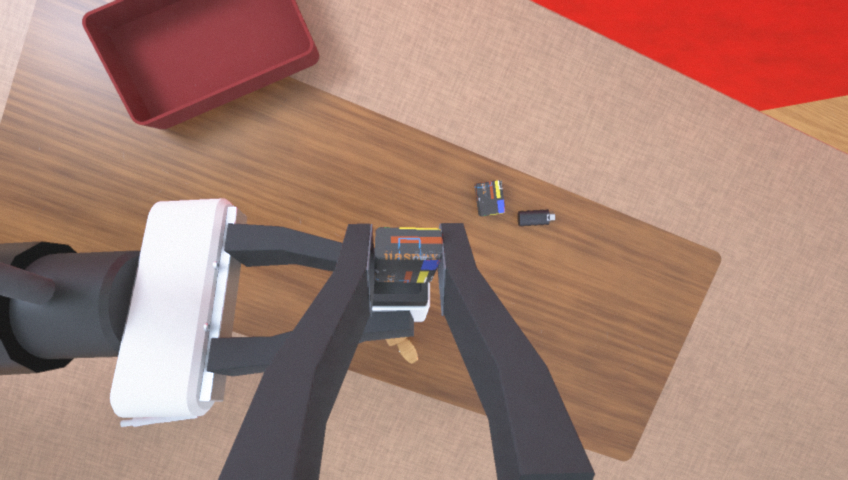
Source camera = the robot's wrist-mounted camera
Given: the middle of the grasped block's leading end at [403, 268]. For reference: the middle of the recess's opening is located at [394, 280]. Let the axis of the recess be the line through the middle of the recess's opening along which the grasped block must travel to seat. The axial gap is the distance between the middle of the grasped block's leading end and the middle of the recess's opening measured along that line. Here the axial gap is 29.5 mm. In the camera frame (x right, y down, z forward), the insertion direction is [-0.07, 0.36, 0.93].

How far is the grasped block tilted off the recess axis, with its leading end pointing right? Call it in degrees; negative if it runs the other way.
-2
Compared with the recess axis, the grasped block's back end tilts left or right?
Right
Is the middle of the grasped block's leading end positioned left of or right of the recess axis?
Right
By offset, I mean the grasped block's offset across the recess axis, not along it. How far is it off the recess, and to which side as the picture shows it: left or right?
3.7 mm to the right
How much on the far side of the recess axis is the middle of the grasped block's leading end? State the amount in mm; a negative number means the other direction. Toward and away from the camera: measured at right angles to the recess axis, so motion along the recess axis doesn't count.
-2.8
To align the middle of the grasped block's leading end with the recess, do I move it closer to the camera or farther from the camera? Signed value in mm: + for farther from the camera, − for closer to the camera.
2.8
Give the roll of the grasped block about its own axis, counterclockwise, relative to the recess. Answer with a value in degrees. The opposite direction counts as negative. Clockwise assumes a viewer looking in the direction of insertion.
0
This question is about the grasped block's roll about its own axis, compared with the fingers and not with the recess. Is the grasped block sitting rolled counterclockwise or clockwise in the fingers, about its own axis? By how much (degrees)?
0 degrees
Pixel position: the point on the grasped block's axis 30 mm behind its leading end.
[408, 244]
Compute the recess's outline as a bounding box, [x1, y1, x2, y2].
[368, 267, 421, 294]
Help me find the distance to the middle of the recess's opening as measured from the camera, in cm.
23.1 cm
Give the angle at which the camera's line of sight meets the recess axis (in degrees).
16 degrees
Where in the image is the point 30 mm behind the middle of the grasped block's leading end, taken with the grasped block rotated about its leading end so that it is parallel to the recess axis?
[405, 244]
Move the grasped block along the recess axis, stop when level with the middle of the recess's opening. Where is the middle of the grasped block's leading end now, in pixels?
[402, 286]
